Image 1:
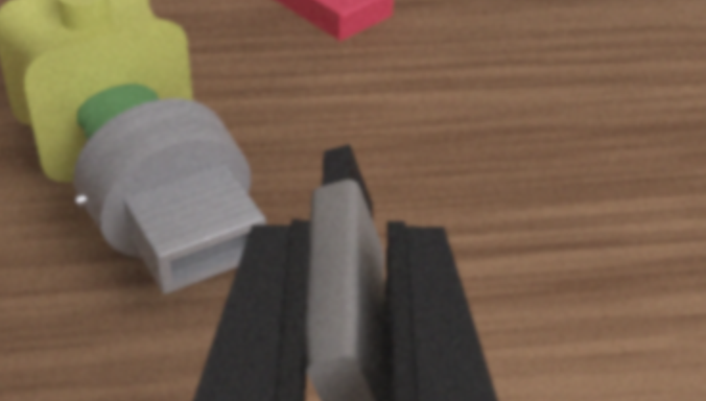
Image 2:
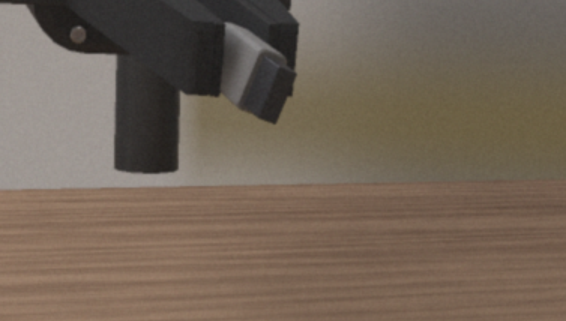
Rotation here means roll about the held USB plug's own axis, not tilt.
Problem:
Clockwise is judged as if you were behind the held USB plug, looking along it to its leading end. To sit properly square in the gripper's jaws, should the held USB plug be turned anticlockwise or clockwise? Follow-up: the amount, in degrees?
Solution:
19° clockwise
